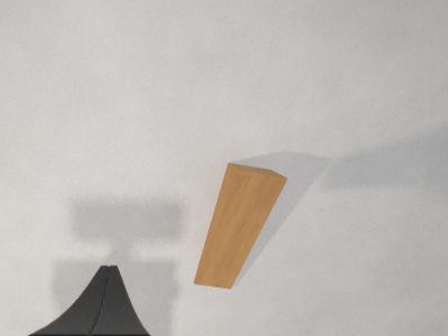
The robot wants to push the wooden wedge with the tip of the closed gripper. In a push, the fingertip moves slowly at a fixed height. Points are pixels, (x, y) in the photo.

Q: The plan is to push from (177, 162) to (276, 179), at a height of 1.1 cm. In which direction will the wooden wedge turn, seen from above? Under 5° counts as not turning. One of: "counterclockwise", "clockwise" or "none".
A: clockwise
